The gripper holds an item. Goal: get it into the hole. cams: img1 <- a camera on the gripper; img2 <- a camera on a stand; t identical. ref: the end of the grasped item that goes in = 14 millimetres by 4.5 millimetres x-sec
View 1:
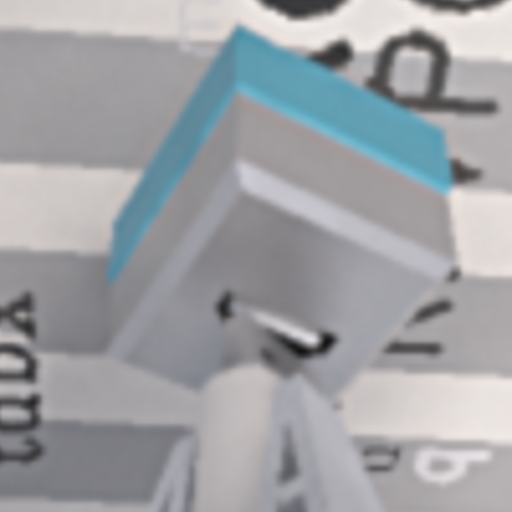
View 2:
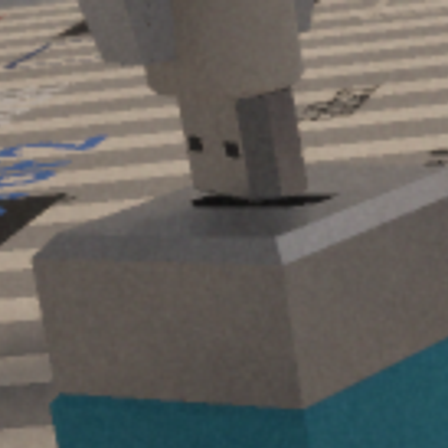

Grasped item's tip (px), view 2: [244, 189]
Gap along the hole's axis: 1.5 mm
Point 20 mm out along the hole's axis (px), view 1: [275, 461]

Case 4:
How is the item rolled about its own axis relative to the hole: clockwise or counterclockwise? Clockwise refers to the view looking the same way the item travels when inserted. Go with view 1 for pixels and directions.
Clockwise

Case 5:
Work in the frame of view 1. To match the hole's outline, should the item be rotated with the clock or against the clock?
against
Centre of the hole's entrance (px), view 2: [256, 201]
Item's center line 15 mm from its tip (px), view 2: [213, 13]
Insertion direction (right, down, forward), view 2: [0.12, 0.91, 0.40]

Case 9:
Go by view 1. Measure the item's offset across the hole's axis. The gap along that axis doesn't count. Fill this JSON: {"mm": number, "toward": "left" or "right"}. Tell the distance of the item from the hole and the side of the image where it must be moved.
{"mm": 0.6, "toward": "right"}

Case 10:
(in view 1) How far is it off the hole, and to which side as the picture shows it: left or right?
0.6 mm to the left
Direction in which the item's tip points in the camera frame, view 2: [0.15, 0.89, 0.44]
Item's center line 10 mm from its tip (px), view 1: [267, 418]
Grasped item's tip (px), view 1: [268, 351]
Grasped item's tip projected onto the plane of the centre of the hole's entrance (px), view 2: [246, 206]
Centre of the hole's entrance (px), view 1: [274, 328]
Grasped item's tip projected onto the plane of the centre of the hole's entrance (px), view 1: [268, 342]

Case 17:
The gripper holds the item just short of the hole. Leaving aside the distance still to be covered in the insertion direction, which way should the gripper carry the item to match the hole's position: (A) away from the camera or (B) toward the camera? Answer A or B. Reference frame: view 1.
B

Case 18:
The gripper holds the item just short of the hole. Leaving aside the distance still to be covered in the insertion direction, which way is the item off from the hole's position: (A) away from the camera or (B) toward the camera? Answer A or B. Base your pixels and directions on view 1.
A
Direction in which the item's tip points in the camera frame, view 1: [0.02, -0.77, 0.64]

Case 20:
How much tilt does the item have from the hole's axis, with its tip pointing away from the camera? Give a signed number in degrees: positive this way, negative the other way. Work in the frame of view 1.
-2
